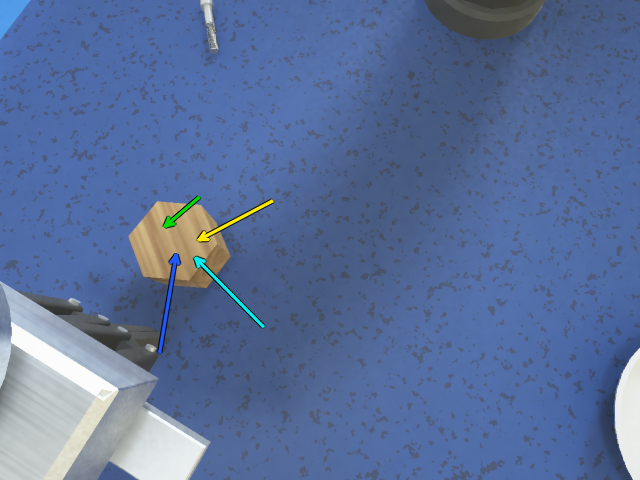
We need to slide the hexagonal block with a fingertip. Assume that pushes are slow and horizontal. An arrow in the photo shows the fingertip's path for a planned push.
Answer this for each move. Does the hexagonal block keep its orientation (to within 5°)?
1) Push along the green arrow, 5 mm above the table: No
